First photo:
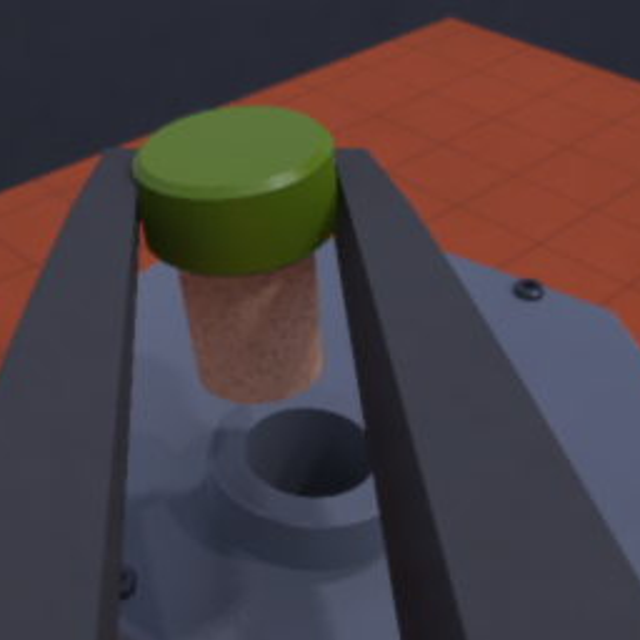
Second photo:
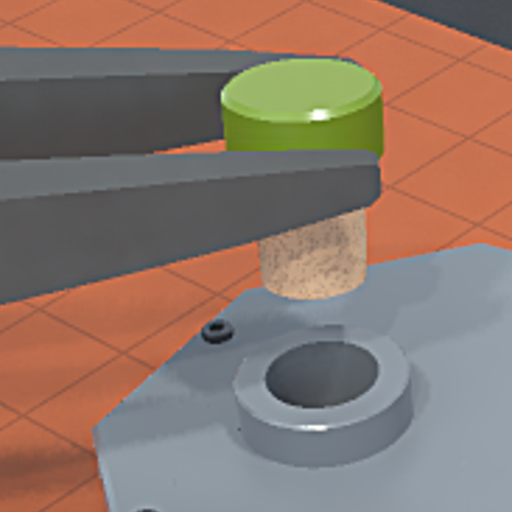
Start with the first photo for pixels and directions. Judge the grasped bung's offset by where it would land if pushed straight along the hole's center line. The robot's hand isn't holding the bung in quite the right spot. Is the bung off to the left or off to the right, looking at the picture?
It's off to the left.
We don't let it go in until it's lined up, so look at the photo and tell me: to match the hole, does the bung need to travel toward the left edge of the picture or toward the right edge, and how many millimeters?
Toward the right edge, 6.7 mm
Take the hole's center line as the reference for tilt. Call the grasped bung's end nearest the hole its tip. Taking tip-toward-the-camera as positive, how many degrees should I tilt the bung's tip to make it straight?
-2 degrees
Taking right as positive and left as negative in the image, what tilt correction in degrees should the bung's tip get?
-8°
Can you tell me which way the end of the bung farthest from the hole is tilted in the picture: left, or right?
Left
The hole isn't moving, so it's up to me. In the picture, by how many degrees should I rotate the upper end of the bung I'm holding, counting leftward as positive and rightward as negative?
-8°
